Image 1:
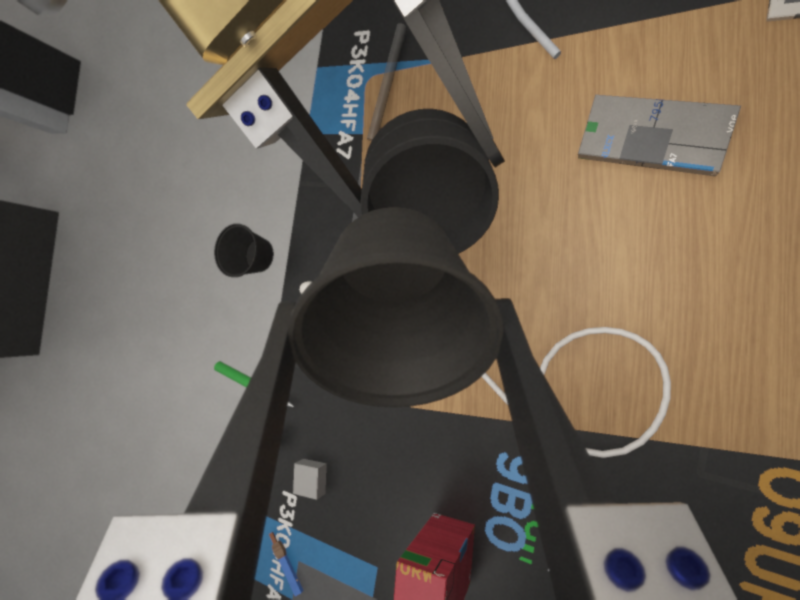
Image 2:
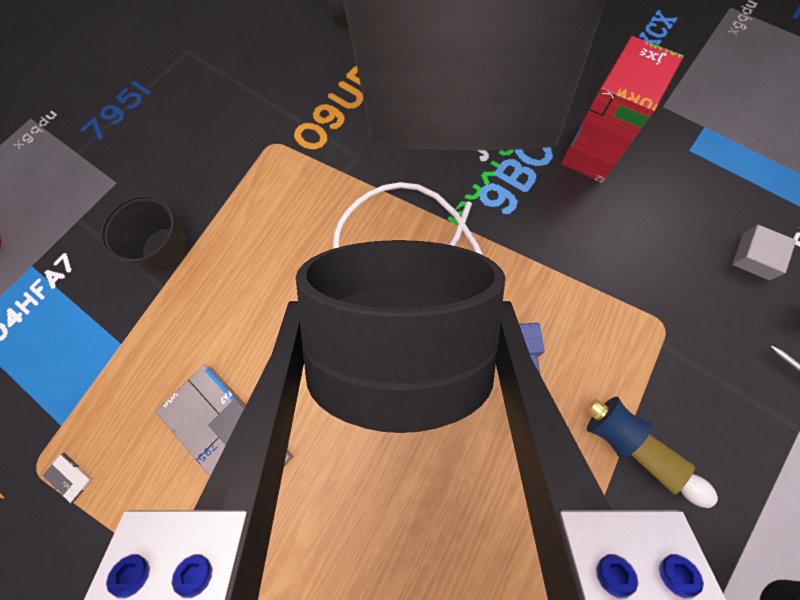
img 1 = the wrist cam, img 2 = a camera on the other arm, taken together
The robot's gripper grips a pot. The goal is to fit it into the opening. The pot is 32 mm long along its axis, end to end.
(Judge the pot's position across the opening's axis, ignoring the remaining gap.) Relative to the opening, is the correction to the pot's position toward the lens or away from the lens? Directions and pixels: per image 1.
Toward the lens
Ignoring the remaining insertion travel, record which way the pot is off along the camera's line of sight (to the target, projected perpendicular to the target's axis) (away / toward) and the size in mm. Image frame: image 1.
Away, 1.2 mm
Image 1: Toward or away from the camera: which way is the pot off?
Away from the camera
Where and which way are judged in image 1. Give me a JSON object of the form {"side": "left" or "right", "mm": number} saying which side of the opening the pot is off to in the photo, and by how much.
{"side": "left", "mm": 11.7}
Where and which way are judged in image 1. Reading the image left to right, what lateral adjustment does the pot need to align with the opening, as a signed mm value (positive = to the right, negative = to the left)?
+11.7 mm
